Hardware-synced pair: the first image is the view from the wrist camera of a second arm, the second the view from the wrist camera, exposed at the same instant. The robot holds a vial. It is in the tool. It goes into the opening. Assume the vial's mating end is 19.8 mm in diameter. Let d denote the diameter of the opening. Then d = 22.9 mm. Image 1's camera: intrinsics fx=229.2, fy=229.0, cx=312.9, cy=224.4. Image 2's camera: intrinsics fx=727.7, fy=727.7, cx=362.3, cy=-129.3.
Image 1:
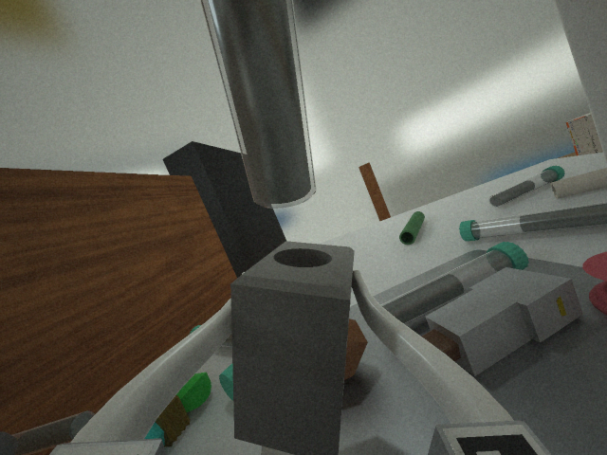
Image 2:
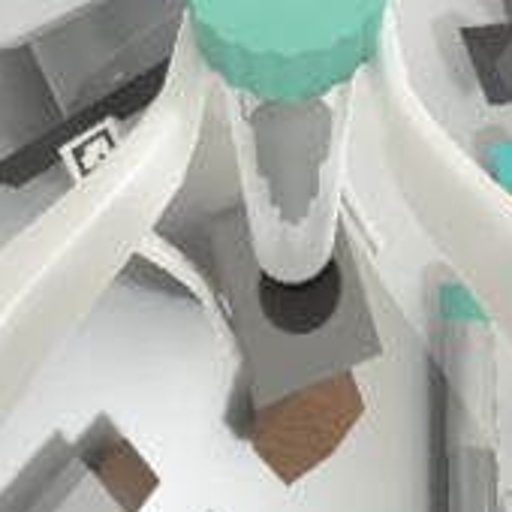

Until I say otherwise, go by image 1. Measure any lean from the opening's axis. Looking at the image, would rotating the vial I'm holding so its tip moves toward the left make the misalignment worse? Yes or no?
No
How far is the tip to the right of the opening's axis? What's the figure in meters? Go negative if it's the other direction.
-0.0066
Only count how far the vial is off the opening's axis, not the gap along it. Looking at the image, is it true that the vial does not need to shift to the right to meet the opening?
No
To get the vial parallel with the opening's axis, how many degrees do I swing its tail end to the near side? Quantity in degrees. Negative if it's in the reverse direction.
-18
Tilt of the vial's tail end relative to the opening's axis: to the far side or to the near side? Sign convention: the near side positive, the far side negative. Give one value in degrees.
18
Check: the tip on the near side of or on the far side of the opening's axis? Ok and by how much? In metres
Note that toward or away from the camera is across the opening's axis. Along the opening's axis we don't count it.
Near side, 0.0133 m
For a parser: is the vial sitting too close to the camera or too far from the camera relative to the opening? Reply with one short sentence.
It is too close to the camera.
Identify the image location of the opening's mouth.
(302, 256)
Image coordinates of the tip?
(285, 196)
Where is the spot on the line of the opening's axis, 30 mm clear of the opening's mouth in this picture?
(305, 179)
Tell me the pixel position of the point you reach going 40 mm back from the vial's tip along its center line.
(254, 36)
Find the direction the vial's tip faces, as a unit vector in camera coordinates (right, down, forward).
[0.12, 0.87, 0.47]
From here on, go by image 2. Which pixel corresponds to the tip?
(293, 237)
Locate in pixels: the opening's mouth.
(299, 286)
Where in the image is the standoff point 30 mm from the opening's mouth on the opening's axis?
(301, 310)
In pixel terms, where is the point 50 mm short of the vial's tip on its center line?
(292, 170)
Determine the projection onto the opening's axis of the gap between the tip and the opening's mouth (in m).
0.0243 m
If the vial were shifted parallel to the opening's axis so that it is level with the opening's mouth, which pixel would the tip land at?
(293, 226)
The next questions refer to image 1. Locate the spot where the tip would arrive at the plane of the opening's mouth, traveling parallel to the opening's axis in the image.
(284, 269)
